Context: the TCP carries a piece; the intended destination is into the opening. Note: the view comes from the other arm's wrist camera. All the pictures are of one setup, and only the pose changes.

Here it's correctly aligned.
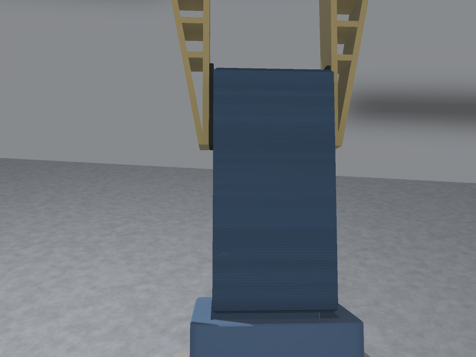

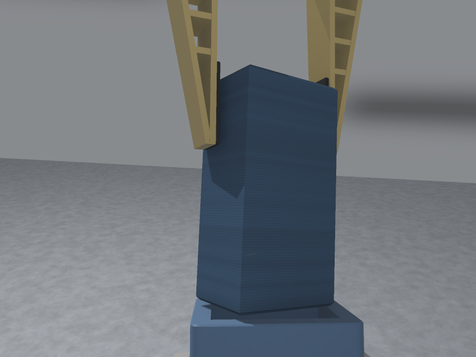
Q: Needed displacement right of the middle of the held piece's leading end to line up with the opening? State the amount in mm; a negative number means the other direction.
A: +2
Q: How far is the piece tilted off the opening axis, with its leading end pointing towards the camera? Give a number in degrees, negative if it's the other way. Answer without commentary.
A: +1
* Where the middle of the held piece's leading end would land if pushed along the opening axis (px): [264, 305]

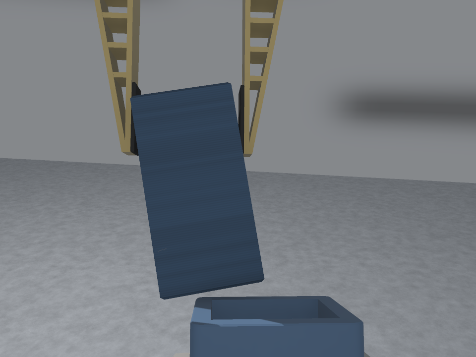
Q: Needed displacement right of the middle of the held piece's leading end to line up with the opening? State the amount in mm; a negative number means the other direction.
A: +17
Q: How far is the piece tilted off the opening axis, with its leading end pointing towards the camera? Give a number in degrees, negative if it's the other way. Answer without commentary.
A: 0
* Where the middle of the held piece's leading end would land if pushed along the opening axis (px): [213, 293]

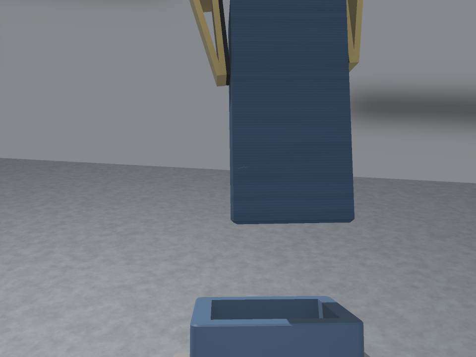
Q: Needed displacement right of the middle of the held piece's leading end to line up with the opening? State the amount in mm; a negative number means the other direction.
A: -5
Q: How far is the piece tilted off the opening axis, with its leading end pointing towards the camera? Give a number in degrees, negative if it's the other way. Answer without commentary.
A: 0
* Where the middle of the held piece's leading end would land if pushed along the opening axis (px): [288, 306]

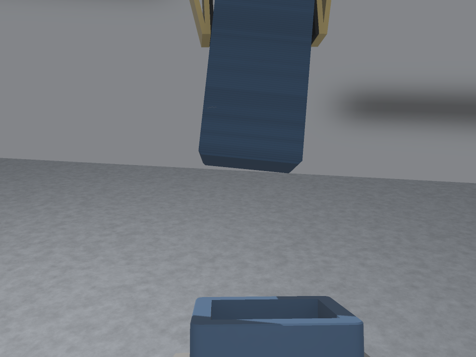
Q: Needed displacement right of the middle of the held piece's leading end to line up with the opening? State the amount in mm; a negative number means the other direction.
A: +6
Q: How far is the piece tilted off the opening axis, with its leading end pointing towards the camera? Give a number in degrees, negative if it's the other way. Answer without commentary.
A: +3
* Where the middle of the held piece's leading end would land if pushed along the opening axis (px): [248, 294]

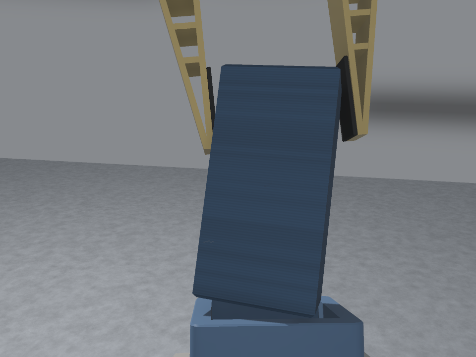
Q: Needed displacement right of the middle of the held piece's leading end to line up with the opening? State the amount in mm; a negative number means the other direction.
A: +3
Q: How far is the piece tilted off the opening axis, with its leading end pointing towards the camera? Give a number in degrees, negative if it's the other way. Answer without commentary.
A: +1
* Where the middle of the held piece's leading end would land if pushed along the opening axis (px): [260, 308]

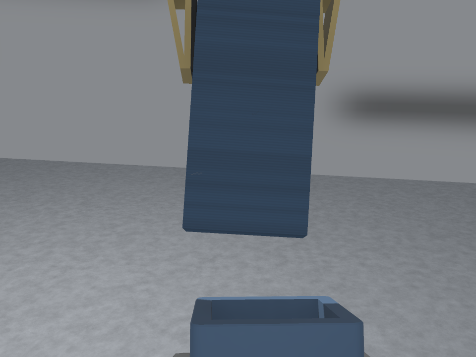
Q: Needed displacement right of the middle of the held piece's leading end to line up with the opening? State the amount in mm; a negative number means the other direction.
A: +8
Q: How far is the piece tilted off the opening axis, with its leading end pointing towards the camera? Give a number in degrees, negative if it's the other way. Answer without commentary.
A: -2
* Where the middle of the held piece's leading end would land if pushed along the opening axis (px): [242, 308]

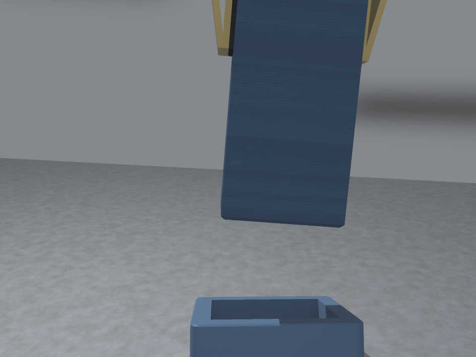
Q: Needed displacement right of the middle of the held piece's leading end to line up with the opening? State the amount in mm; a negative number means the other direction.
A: -2
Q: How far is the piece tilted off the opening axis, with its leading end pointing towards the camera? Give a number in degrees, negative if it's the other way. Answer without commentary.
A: -10
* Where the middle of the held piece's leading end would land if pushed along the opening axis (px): [277, 308]
